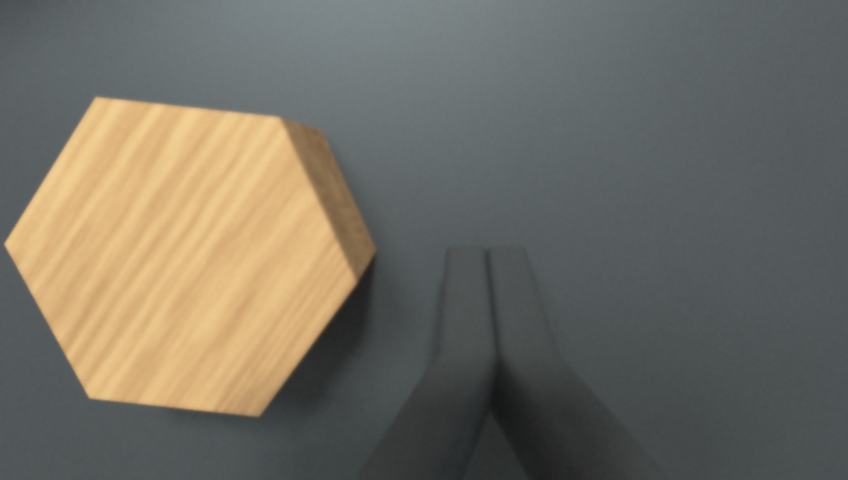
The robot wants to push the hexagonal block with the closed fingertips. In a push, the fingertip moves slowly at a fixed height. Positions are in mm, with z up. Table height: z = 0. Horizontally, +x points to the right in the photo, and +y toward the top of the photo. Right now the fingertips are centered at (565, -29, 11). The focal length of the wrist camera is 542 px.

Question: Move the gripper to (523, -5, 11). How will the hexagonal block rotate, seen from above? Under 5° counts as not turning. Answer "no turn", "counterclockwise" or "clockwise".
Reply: counterclockwise

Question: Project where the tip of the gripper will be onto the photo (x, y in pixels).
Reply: (257, 154)

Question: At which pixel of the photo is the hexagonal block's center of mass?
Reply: (219, 247)

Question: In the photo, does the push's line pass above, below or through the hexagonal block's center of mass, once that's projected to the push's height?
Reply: Above it
